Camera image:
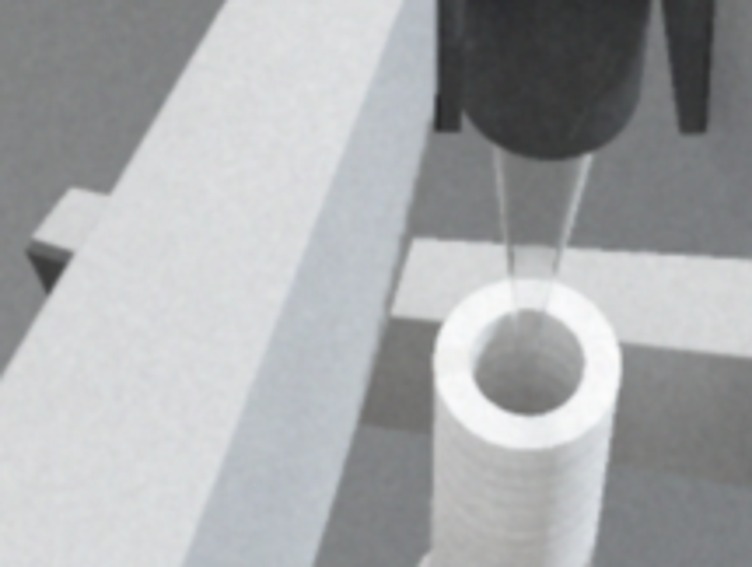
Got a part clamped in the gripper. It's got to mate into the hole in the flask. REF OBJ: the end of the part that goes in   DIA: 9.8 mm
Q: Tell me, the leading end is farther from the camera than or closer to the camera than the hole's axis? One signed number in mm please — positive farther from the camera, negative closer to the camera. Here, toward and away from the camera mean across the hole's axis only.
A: 1.7
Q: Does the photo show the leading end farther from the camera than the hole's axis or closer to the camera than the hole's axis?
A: farther
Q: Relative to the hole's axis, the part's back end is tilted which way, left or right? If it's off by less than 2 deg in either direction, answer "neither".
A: neither
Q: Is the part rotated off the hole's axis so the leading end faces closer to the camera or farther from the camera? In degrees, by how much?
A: 0 deg
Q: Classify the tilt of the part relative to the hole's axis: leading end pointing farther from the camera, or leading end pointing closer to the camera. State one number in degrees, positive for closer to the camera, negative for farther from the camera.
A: 0
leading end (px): [526, 344]
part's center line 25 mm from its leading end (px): [537, 219]
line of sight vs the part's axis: 26 deg
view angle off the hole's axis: 25 deg
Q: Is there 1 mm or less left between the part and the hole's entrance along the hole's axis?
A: yes
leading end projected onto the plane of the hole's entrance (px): [526, 345]
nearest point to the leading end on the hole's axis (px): [527, 361]
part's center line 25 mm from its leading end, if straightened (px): [537, 219]
